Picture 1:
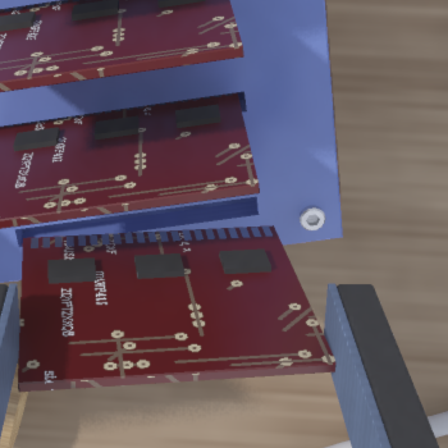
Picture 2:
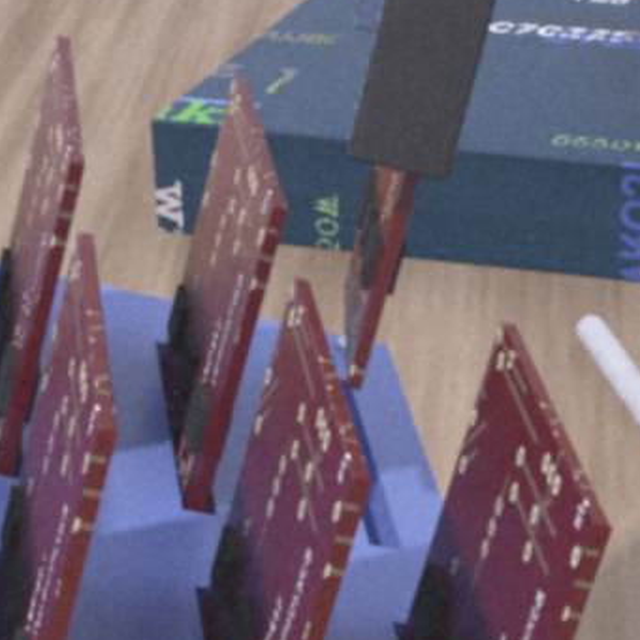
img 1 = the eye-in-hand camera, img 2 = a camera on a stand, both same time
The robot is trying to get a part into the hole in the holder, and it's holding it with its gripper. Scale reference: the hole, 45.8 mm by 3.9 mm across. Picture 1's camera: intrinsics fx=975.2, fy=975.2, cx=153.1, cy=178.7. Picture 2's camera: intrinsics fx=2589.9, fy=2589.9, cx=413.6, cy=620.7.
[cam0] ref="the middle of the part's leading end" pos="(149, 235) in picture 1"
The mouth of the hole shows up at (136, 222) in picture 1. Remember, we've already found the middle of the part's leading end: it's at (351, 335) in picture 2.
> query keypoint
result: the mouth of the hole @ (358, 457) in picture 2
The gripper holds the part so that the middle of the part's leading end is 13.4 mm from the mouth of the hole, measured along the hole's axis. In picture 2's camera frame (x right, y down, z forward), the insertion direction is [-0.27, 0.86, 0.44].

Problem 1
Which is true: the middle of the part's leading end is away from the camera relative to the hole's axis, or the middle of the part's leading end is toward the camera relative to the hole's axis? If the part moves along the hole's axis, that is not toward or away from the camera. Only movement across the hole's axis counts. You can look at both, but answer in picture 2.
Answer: away
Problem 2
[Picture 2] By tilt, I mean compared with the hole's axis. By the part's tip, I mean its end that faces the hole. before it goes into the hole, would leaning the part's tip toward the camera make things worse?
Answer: yes
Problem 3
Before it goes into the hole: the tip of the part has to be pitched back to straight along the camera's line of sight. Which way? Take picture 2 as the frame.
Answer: Away from the lens
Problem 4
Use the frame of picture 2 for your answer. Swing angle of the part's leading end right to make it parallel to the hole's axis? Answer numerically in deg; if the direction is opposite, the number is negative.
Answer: -1
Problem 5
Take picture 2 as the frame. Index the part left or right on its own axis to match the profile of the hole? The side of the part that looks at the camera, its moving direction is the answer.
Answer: right
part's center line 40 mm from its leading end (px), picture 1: (179, 374)
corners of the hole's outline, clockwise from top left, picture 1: (14, 229), (256, 196), (259, 214), (18, 247)
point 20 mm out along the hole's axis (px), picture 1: (135, 277)
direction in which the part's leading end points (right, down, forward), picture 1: [-0.10, -0.42, 0.90]
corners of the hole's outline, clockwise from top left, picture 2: (319, 374), (349, 380), (403, 550), (369, 544)
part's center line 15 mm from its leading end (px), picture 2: (385, 211)
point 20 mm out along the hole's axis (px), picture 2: (405, 301)
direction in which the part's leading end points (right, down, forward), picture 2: [-0.26, 0.90, 0.35]
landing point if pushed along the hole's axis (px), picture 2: (321, 439)
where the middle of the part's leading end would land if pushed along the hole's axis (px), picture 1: (149, 200)
